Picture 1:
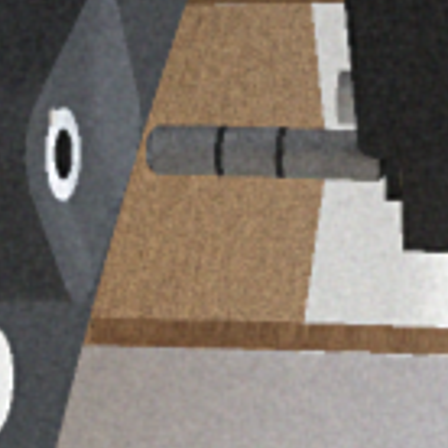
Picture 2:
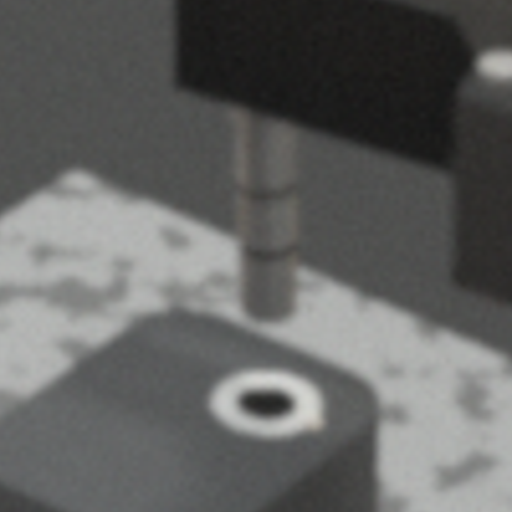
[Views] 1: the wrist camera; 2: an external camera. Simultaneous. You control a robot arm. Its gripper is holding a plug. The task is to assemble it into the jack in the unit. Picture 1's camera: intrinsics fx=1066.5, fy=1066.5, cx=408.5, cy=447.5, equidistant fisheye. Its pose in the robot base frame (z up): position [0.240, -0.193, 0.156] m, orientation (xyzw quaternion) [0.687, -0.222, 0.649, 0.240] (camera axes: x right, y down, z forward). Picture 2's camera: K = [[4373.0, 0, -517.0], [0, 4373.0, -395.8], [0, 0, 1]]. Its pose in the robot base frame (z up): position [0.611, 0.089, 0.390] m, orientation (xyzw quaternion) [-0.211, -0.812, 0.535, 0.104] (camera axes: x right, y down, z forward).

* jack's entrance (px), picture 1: [63, 154]
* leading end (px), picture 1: [150, 149]
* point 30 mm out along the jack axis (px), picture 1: [291, 151]
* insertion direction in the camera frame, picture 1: [-1.00, -0.04, 0.04]
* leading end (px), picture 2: [269, 315]
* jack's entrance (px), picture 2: [266, 403]
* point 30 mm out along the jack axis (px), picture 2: [270, 172]
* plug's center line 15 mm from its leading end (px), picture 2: [266, 197]
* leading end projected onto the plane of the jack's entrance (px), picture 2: [267, 405]
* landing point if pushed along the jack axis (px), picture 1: [63, 151]
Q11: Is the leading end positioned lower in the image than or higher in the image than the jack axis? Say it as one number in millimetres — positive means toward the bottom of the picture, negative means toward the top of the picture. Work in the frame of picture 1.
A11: -0.3
